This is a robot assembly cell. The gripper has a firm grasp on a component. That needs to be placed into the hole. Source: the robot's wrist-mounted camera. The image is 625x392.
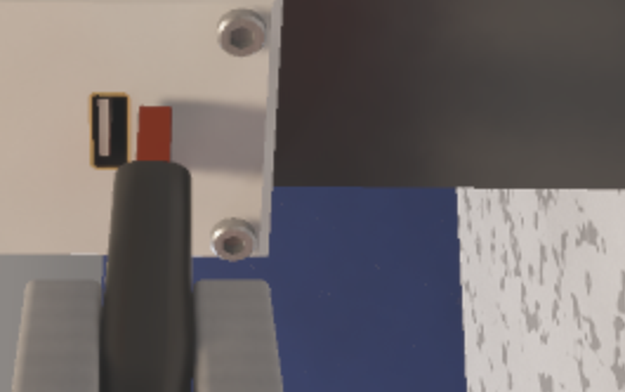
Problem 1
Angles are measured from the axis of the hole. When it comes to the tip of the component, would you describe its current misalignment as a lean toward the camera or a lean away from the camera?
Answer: Toward
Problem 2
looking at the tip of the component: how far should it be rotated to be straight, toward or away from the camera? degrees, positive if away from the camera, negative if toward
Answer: +2°
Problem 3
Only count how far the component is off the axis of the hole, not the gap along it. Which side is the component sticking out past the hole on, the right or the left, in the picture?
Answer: right
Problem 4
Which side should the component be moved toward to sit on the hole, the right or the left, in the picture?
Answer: left
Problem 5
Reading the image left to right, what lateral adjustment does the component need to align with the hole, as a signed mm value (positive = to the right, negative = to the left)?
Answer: -6.3 mm
